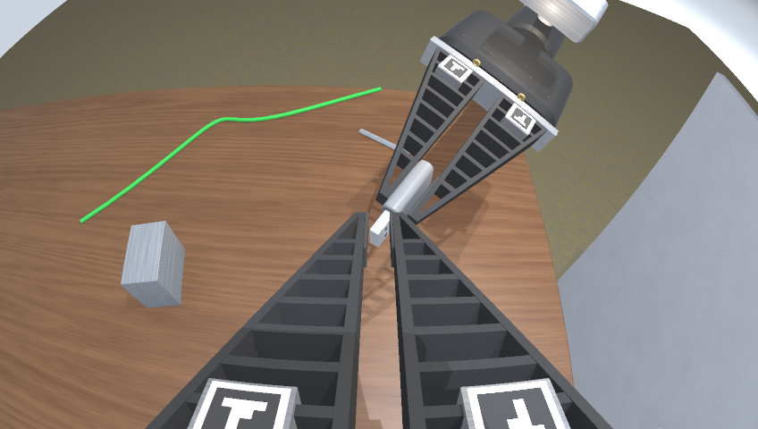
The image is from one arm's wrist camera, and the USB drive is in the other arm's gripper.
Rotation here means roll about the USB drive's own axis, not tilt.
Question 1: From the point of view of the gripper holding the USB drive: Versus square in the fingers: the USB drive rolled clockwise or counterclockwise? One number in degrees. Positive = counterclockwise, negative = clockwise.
-17
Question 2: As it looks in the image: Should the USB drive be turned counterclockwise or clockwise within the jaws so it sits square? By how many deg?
Clockwise, 17 deg
